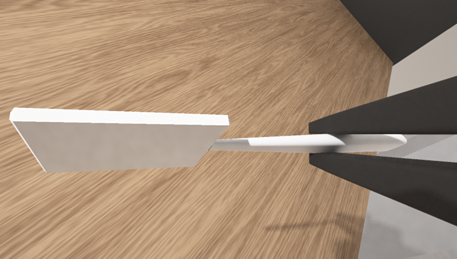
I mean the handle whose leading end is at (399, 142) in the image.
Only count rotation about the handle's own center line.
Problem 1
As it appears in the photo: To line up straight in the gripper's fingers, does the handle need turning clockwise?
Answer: Yes
